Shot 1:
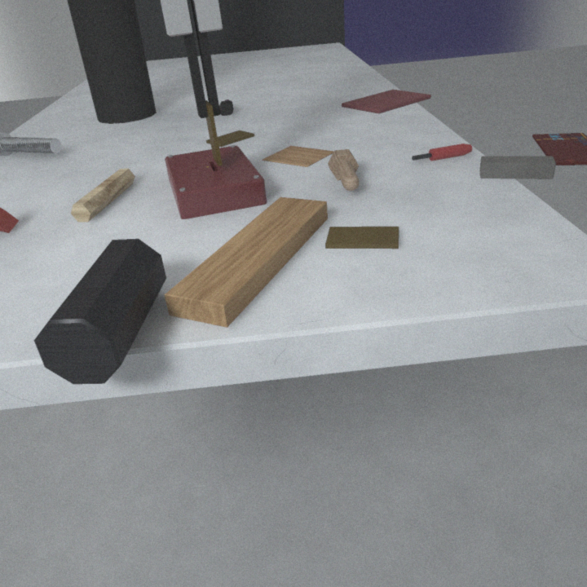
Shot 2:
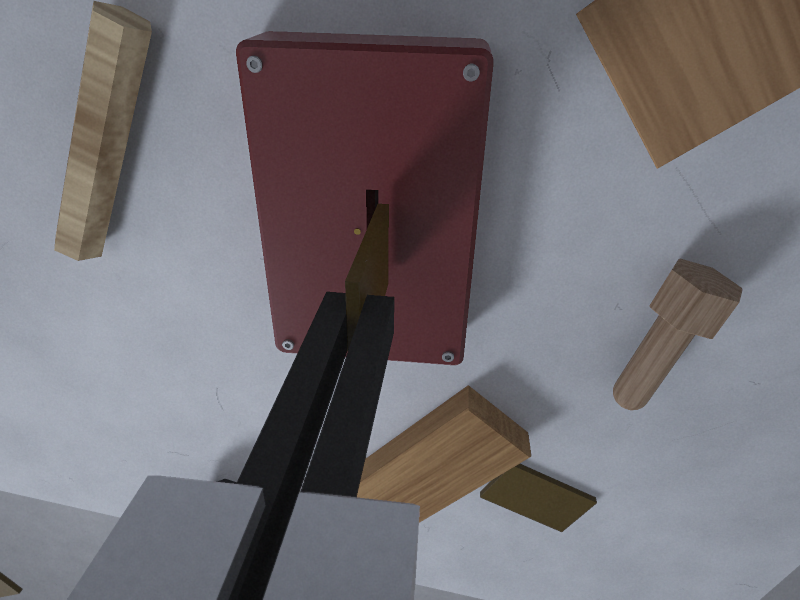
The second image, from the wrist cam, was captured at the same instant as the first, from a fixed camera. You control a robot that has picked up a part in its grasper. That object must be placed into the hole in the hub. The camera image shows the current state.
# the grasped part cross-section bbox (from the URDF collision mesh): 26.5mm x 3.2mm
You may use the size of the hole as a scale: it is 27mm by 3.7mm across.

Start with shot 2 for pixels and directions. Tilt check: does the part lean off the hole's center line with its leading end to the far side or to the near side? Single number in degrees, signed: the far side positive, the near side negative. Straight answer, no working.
+1
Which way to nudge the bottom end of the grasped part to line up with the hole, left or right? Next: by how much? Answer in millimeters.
Left, 4 mm
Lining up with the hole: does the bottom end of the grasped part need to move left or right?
Left
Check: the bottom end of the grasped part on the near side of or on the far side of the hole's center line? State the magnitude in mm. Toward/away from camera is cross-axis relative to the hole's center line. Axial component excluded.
Far side, 1 mm
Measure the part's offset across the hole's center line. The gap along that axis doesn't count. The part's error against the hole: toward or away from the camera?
Away
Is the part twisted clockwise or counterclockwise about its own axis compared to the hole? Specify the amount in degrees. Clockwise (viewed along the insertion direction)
0°
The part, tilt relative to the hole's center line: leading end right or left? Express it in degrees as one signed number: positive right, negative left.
+1
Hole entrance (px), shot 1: (213, 166)
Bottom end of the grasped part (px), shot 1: (217, 161)
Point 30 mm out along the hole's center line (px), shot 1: (207, 129)
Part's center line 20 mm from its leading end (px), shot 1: (213, 137)
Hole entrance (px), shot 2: (372, 232)
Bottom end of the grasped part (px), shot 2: (383, 245)
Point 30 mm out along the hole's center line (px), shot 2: (356, 282)
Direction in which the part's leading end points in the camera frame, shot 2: [0.11, -0.51, 0.86]
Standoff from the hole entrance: 4 mm
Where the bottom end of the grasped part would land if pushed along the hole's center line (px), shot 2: (385, 239)
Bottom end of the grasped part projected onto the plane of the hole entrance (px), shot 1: (218, 166)
